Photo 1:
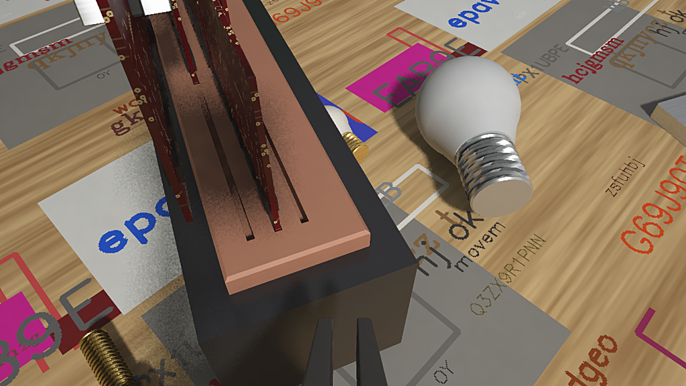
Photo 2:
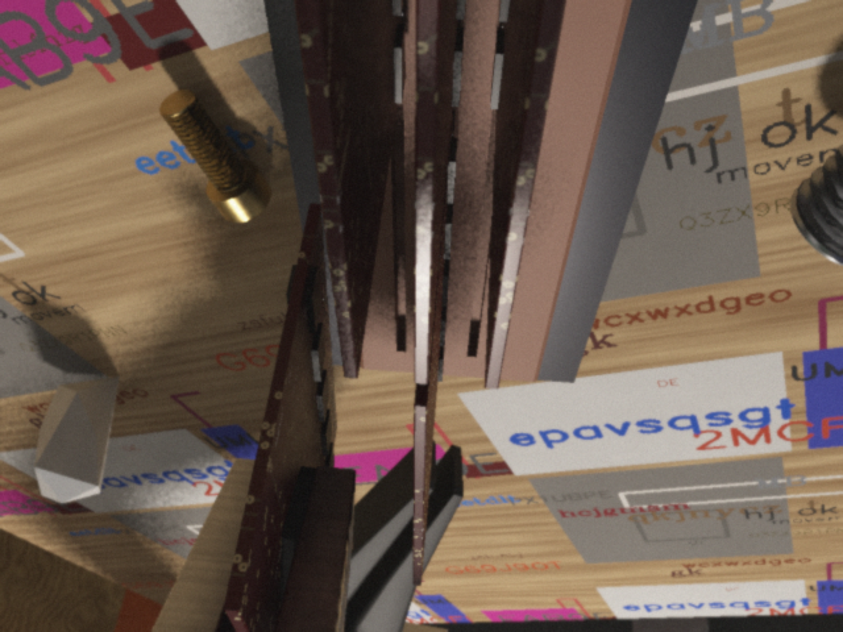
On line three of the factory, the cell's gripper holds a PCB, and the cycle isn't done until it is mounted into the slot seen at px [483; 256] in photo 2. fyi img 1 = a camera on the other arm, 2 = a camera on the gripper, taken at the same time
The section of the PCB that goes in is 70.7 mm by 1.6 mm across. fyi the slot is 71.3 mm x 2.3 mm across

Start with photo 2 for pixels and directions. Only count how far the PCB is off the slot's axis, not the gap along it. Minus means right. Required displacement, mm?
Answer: -27 mm
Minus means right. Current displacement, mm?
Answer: 27 mm
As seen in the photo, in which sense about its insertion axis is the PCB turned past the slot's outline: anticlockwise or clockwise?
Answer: clockwise
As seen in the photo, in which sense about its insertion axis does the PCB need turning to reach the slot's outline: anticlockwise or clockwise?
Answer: anticlockwise
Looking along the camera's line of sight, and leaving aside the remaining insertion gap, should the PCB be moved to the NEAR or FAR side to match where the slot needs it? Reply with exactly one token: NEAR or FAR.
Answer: NEAR
